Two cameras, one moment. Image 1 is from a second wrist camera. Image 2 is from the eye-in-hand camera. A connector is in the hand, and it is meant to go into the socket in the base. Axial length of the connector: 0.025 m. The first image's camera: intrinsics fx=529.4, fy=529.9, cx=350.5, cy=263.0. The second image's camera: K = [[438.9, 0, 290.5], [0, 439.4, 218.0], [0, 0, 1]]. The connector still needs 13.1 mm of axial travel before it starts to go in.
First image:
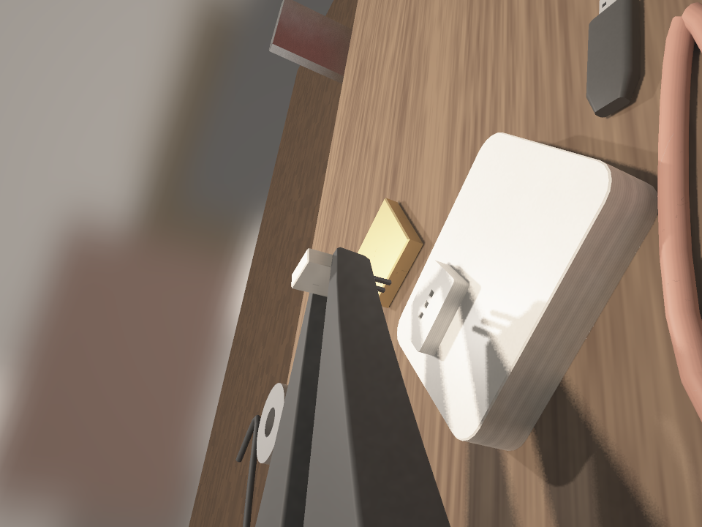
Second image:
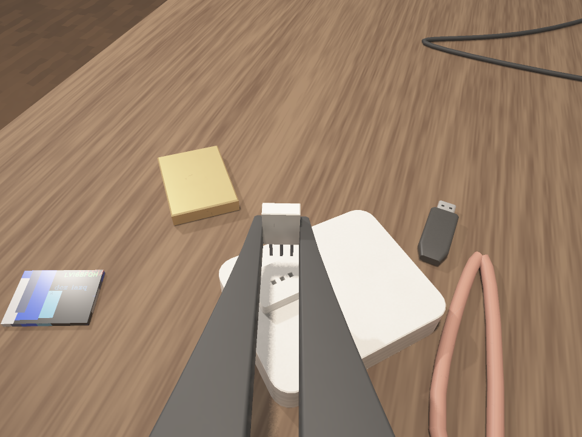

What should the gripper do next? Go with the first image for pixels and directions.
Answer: Swing the connector's rear end 3° toward the top of the picture, pivoting on its tip. Turn it 29° counterclockwise, as seen from its rear end. Shift the connector 0.10 cm to the near side. Then push it straight in.
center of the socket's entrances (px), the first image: (426, 304)
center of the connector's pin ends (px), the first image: (384, 290)
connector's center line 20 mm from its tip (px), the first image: (316, 272)
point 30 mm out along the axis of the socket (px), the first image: (328, 274)
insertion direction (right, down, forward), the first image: [0.90, 0.29, 0.33]
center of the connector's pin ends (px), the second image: (281, 254)
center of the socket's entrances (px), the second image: (282, 278)
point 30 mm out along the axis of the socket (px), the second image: (283, 224)
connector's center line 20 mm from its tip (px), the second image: (281, 218)
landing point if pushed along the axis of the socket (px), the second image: (281, 276)
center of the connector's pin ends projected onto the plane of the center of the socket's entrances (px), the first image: (424, 303)
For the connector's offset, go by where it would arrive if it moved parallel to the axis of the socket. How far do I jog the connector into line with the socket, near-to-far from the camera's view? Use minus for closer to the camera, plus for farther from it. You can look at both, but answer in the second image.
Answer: -0.9 mm
